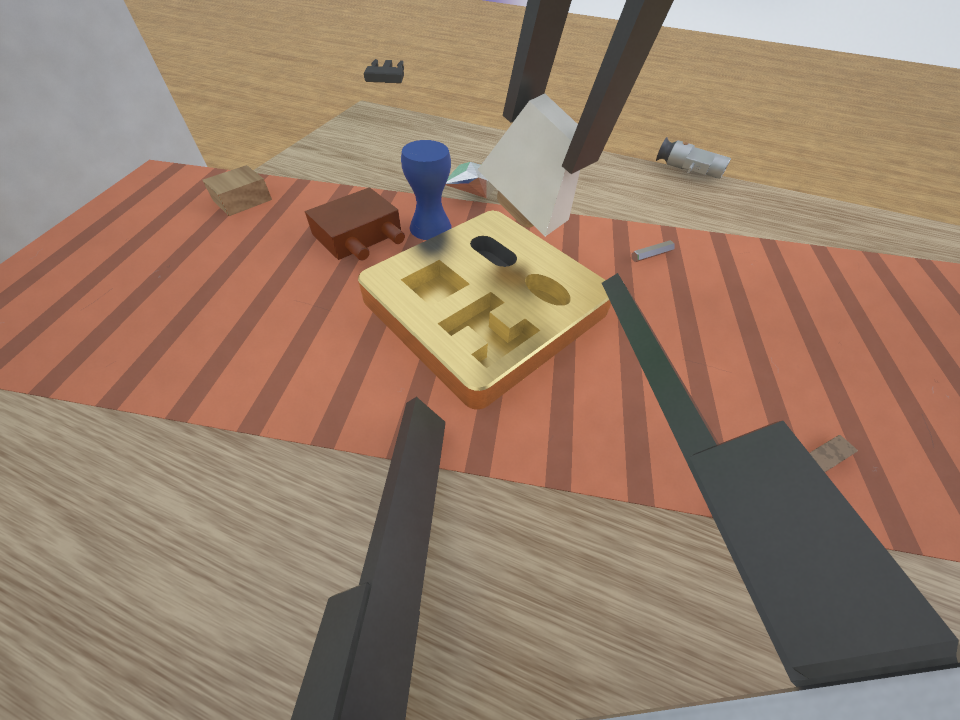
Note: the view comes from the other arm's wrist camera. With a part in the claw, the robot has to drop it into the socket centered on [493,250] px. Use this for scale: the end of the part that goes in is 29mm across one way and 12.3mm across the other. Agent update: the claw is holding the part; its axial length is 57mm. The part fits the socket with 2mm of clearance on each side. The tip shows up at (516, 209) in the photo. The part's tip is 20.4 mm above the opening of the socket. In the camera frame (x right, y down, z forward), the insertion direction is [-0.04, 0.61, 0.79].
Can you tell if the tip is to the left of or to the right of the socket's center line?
Right
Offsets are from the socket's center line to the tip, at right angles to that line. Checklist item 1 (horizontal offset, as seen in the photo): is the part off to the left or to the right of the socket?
Right
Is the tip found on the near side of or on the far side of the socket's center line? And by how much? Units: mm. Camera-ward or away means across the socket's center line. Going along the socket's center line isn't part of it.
Far side, 12.0 mm
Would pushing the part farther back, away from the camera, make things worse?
Yes
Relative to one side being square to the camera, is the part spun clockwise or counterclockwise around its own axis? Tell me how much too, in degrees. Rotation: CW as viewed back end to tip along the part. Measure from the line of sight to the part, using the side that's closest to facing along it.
Clockwise, 25°
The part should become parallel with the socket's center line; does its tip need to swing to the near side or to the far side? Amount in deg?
Near side, 14°
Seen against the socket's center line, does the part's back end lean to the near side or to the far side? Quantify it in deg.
Near side, 14°
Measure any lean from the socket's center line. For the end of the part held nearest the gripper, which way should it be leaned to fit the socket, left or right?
left
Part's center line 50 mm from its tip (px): (552, 131)
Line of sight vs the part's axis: 46°
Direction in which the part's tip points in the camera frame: [-0.24, 0.37, 0.90]
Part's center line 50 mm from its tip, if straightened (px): (528, 112)
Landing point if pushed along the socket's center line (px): (513, 240)
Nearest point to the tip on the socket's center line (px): (495, 219)
